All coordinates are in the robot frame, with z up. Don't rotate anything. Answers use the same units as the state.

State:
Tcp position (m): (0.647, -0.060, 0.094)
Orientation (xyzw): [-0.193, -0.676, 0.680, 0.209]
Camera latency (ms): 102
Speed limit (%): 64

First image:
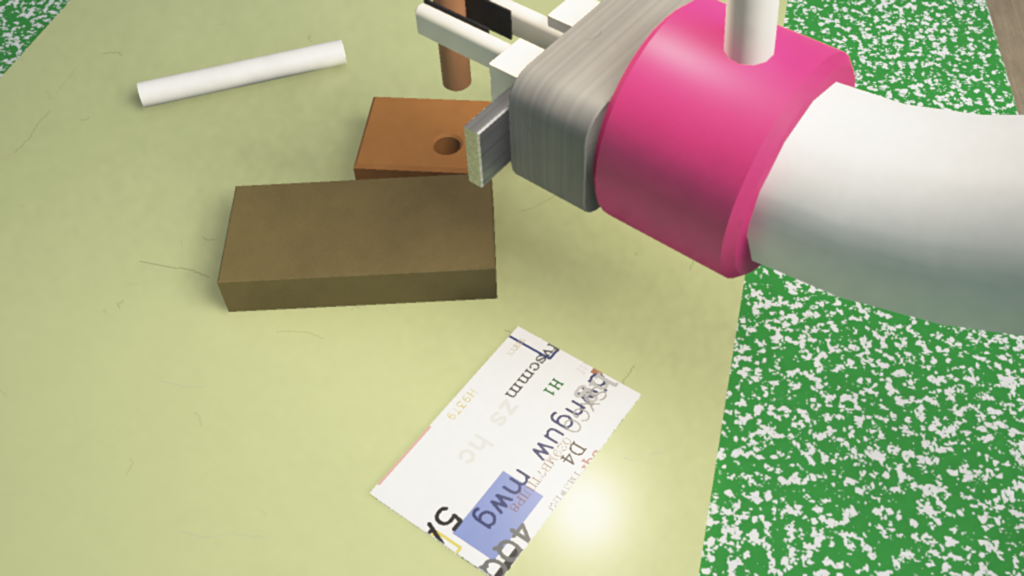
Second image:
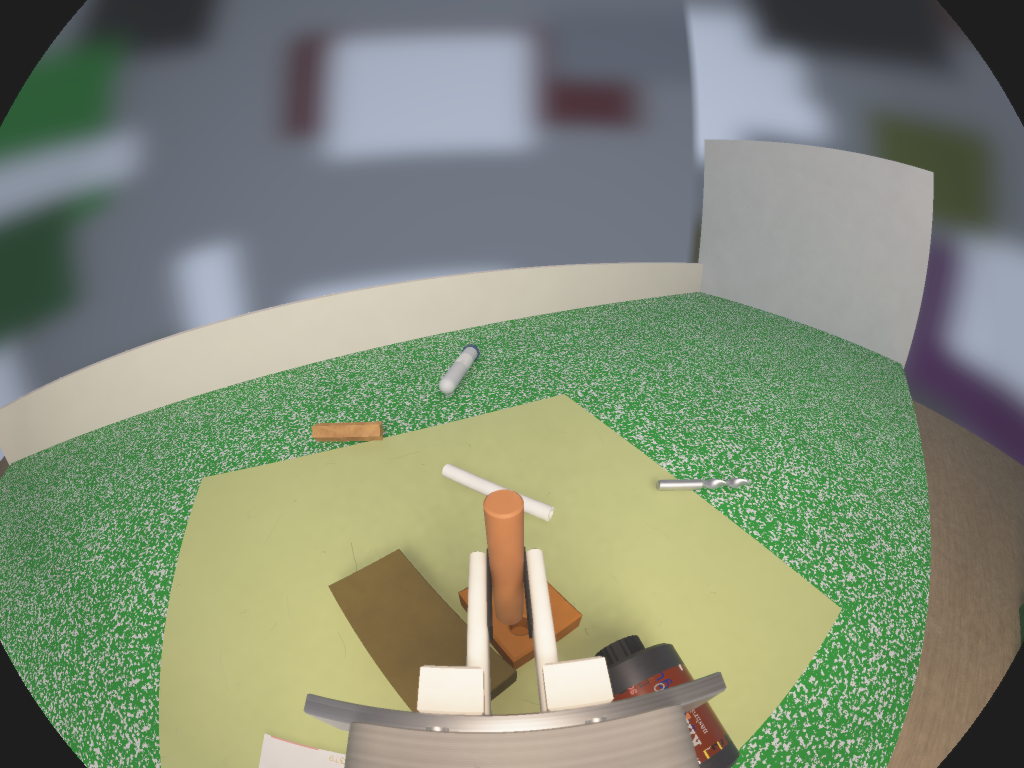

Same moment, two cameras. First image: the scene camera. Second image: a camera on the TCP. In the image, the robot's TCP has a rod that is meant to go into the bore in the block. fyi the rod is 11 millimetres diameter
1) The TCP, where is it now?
(0.647, -0.060, 0.094)

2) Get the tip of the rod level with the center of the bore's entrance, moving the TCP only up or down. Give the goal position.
(0.647, -0.060, 0.050)

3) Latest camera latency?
102 ms
